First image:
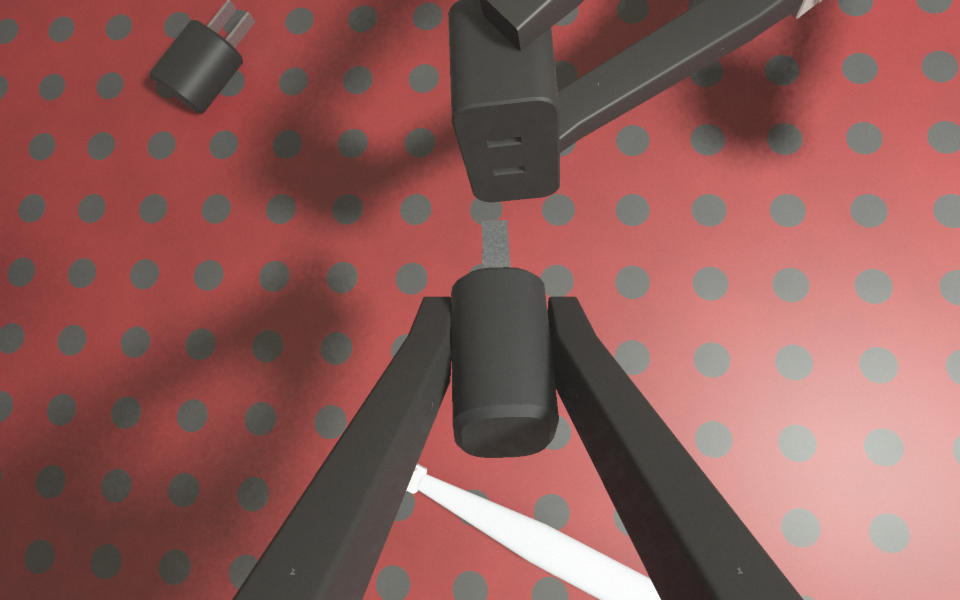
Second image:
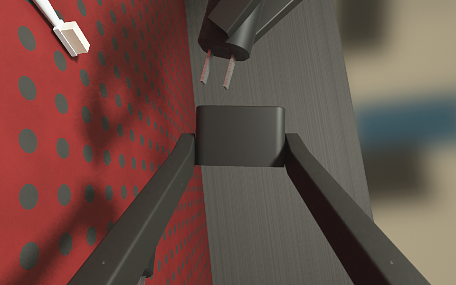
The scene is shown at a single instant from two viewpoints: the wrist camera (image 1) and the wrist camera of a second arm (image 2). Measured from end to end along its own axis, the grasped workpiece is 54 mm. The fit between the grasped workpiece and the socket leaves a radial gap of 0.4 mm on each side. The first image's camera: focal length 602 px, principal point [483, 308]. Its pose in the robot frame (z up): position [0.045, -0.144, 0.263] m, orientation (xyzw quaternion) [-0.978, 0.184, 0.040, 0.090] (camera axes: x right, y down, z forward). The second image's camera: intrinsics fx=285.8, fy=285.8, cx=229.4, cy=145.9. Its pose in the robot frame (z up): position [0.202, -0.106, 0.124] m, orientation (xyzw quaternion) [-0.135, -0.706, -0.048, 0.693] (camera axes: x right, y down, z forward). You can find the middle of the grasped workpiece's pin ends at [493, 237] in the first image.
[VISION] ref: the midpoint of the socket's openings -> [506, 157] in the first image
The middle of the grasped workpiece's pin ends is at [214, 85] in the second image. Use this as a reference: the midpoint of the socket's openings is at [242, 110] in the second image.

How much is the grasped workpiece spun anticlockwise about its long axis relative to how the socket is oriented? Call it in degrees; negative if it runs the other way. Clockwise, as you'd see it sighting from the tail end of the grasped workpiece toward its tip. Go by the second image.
-7.6
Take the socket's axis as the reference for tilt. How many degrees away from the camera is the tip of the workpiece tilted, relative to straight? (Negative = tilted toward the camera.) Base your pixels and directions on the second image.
2.1°
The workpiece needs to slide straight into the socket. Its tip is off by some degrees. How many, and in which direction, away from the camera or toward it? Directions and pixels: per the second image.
2.1 degrees, away from the camera.
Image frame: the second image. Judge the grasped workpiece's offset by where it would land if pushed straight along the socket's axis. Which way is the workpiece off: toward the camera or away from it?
Away from the camera, 6.1 mm.
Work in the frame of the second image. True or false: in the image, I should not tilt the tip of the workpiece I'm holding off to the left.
True
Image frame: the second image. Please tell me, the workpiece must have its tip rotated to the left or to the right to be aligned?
To the right.
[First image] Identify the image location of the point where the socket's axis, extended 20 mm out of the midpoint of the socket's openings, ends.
[511, 234]
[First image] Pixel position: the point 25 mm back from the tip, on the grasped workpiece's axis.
[498, 321]
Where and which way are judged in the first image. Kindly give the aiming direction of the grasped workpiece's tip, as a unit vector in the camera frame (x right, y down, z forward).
[-0.04, -0.85, 0.53]
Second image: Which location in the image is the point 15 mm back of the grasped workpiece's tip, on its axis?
[221, 58]
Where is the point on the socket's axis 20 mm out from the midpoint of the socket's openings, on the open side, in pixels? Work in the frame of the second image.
[243, 71]
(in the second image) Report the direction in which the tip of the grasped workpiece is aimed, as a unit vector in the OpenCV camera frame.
[-0.26, 0.97, 0.00]
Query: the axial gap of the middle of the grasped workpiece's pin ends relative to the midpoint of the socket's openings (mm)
13.5
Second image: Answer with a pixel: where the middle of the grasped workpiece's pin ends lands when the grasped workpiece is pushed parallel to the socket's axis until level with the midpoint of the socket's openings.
[213, 111]
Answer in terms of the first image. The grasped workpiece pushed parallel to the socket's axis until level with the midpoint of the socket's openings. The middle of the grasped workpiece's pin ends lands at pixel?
[491, 190]
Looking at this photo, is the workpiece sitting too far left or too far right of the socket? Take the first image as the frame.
It's sitting too far left.
